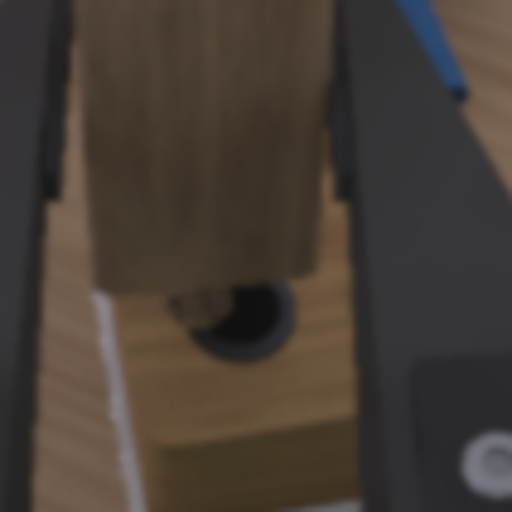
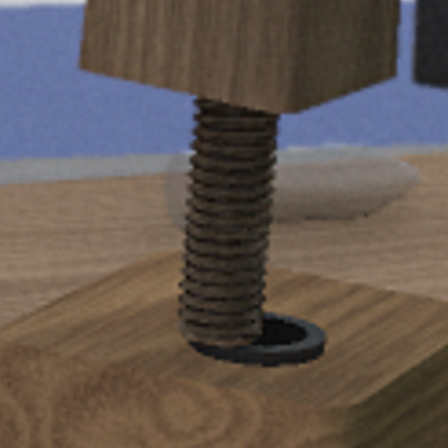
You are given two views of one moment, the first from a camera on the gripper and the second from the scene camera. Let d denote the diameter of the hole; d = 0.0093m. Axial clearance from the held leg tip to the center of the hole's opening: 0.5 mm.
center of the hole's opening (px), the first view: [240, 308]
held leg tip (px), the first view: [196, 298]
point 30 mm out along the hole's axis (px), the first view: [248, 165]
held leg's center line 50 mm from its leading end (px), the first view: [195, 35]
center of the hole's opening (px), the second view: [257, 330]
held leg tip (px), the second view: [218, 333]
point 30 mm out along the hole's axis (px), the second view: [281, 4]
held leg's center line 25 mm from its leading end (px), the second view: [240, 60]
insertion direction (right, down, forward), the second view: [-0.08, 0.94, 0.33]
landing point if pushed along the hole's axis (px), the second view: [218, 339]
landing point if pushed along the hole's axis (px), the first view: [196, 300]

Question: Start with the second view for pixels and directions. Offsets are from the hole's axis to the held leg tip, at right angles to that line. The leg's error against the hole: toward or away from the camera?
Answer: Toward

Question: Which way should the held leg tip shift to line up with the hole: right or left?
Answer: right

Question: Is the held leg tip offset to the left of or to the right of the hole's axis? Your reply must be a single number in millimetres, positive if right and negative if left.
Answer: -4

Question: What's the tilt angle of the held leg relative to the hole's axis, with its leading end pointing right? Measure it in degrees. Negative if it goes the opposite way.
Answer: -1

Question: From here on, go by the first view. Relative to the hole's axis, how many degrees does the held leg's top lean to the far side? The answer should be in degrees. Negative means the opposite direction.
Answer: -1

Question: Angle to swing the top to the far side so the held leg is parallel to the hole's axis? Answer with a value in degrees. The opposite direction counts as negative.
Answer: 1
